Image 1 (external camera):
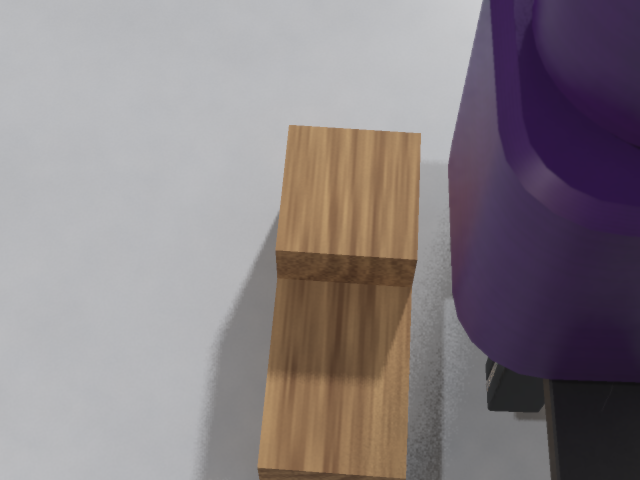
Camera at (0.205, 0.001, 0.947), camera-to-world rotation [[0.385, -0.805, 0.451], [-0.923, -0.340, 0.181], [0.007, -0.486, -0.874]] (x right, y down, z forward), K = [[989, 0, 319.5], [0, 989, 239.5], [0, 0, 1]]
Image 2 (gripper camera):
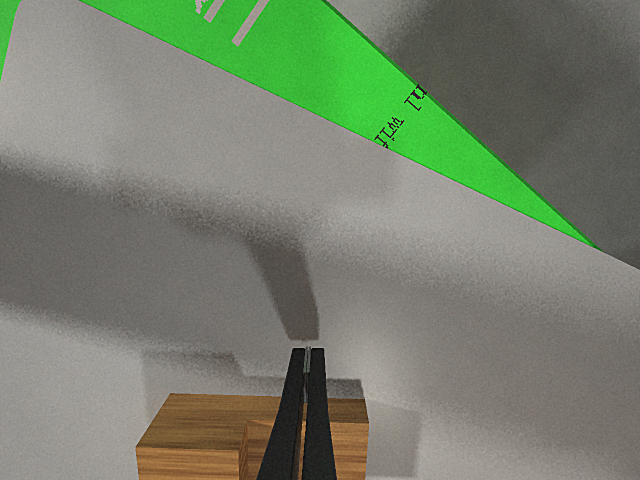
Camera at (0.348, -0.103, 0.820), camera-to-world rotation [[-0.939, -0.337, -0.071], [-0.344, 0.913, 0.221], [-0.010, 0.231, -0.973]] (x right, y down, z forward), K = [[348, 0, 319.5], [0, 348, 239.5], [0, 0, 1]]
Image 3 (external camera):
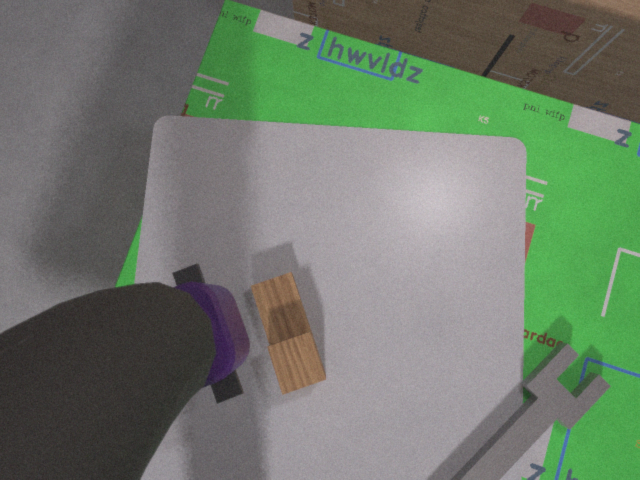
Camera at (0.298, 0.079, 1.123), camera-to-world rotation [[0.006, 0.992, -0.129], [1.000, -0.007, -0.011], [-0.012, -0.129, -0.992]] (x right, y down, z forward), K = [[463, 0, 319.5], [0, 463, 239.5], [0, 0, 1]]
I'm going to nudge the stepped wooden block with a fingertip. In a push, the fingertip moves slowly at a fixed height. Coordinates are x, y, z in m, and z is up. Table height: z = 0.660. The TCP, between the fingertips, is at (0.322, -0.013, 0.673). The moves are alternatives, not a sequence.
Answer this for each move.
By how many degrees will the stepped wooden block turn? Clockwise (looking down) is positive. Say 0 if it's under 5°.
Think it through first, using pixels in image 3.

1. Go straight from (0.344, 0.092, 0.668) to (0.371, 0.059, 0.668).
Center of mass: (290, 339)
Path: (340, 348) to (305, 377)
Looking along the push, its line passes 0.037 m left of the center of mass.
Pushing on the left turns it clockwise.
Answer: 25

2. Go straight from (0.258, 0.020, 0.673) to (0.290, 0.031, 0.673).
Center of mass: (290, 339)
Path: (265, 258) to (275, 292)
The line of the push goes through the center of mass.
That leaves almost no lever to turn it.
Answer: 0

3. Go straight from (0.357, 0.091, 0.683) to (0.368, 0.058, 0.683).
Center of mass: (290, 339)
Path: (339, 364) to (304, 376)
Looking along the push, its line passes 0.036 m left of the center of mass.
Pushing on the left turns it clockwise.
Answer: 22

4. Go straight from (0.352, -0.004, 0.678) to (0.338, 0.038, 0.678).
Center of mass: (290, 339)
Path: (238, 358) to (283, 342)
The line of the push goes through the center of mass.
That leaves almost no lever to turn it.
Answer: 0

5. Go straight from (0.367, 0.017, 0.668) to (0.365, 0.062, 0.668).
Center of mass: (290, 339)
Path: (261, 372) to (308, 371)
Looking along the push, its line passes 0.031 m right of the center of mass.
Pushing on the right turns it counterclockwise.
Answer: -32
